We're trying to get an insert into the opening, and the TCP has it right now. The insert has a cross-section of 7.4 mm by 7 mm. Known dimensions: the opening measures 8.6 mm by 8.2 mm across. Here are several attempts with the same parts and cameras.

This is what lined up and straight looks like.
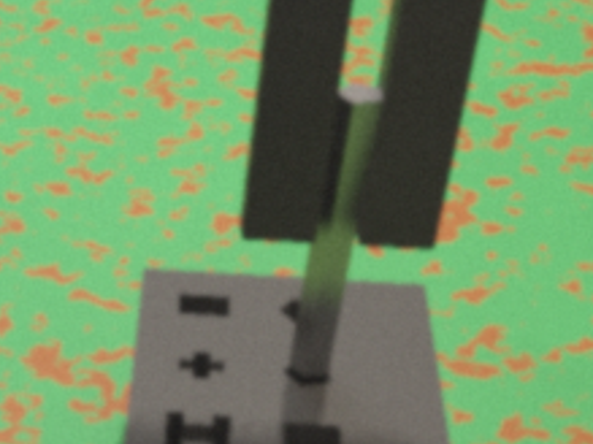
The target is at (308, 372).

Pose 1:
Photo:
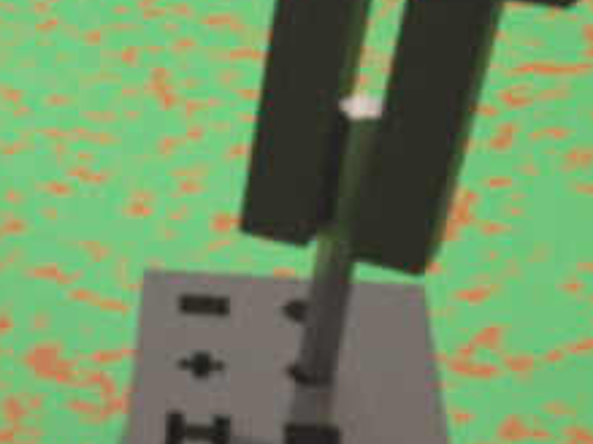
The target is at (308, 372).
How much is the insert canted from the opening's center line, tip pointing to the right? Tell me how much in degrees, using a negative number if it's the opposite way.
+1

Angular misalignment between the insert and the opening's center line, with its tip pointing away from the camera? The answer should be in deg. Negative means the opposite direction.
+4

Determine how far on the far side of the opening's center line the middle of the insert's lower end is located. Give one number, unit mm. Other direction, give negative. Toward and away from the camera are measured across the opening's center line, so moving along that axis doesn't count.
-0.8
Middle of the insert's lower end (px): (318, 369)

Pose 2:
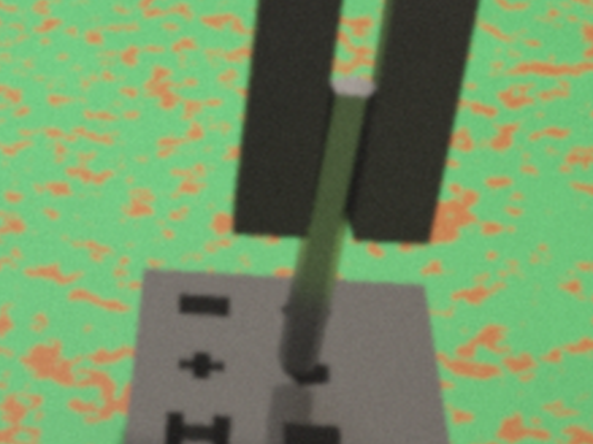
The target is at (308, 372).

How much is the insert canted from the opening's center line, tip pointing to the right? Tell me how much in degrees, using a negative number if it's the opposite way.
-1

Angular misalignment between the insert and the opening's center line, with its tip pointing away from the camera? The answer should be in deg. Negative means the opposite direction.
0

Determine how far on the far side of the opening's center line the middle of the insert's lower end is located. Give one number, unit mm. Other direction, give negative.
-3.6
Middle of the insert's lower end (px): (297, 362)

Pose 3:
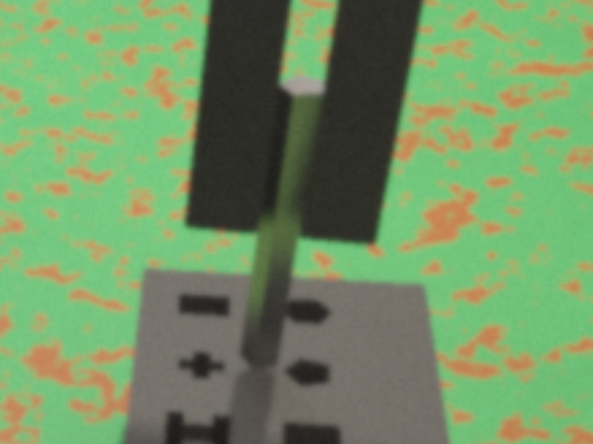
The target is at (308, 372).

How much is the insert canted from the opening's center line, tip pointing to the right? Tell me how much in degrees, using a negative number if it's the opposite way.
0

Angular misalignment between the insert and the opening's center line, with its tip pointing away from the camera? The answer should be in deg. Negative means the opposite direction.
0
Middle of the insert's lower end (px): (260, 358)

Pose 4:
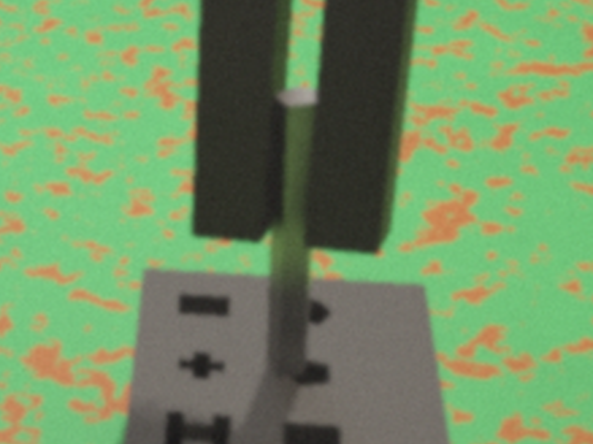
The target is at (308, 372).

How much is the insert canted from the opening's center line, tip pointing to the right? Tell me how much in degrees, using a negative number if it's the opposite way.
+6
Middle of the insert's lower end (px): (287, 366)

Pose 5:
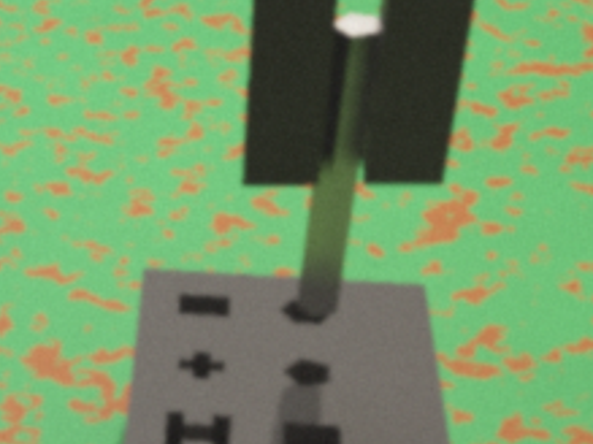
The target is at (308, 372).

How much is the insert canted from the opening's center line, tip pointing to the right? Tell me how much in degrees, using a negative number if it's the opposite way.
+2

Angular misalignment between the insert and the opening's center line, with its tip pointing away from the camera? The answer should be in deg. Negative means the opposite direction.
+3

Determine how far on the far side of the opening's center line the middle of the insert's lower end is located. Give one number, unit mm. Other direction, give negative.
+3.9
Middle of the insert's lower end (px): (318, 305)

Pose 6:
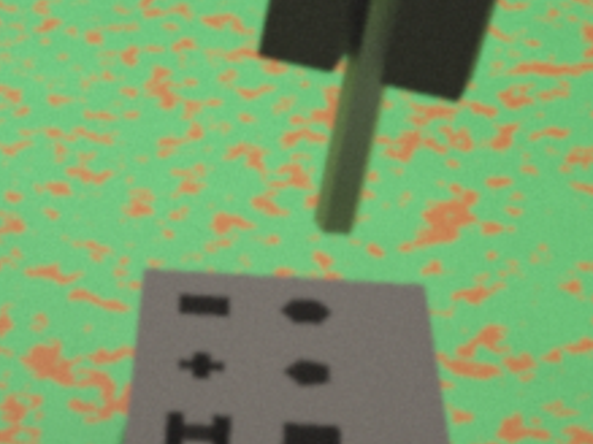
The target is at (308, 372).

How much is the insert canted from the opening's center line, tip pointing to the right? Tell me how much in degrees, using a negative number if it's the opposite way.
-2

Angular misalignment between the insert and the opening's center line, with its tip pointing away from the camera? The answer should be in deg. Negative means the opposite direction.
-1

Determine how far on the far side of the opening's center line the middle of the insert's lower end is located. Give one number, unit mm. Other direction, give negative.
+1.6
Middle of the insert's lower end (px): (335, 225)

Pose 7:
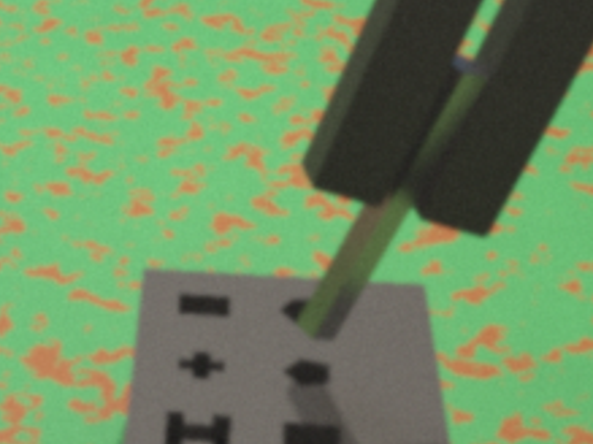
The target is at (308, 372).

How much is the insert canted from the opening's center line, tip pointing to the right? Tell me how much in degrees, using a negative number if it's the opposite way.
-17

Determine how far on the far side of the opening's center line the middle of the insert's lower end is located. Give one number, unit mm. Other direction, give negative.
+2.1
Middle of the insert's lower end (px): (315, 329)
